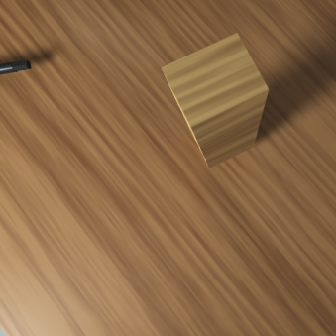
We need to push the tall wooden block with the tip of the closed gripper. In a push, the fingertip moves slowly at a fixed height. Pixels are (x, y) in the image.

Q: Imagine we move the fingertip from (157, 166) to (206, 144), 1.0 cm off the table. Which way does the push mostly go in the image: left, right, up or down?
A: right

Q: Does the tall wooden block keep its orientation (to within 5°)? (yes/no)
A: yes
